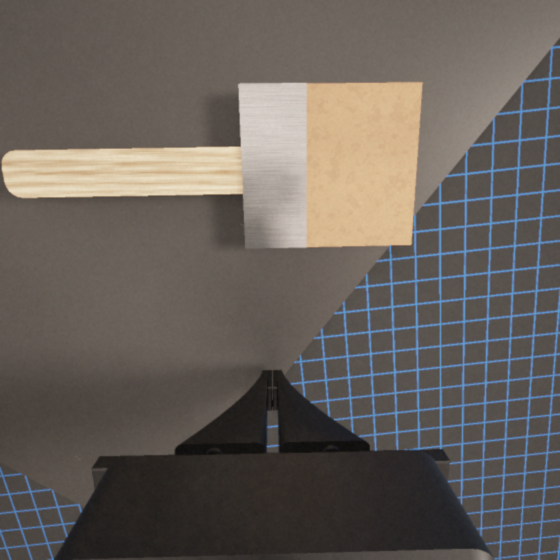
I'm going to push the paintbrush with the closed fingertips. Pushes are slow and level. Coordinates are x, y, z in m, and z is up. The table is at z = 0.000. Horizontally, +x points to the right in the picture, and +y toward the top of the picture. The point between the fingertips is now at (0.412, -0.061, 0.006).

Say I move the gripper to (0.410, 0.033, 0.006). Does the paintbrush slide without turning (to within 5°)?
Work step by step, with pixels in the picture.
The push goes from (272, 380) to (264, 179).
In the picture, it goes mostly up.
The center of mass is at (262, 171).
The push's line passes through the center of mass.
Pushing up, through the center of mass, slides it with almost no turn.
Answer: Yes
